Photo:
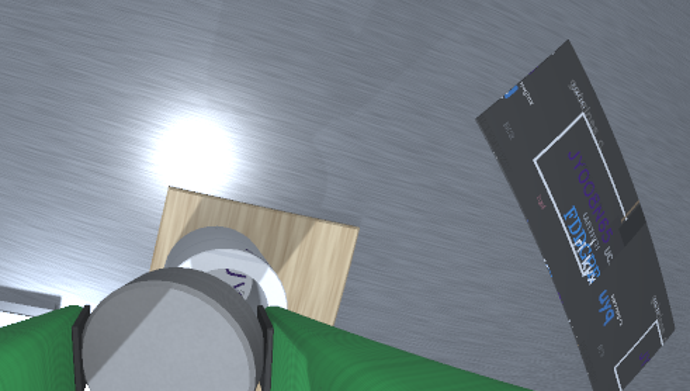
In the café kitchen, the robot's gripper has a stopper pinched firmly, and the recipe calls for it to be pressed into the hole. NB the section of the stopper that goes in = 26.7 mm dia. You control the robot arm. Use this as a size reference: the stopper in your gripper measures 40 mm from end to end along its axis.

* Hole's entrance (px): [223, 312]
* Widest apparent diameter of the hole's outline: 92 px
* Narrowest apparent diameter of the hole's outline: 85 px
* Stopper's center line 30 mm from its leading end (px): [176, 354]
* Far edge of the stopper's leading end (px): [216, 348]
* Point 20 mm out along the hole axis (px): [228, 335]
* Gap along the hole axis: 13.9 mm
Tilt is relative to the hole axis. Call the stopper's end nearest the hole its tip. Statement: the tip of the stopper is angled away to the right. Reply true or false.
true
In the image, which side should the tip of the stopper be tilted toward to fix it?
Left
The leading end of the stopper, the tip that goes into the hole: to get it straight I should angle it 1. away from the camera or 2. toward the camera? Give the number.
2
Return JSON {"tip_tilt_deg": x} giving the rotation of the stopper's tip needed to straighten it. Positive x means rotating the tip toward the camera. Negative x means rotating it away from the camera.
{"tip_tilt_deg": 3}
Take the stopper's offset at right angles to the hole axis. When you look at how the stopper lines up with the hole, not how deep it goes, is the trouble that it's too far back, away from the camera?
No
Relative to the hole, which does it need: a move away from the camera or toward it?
away
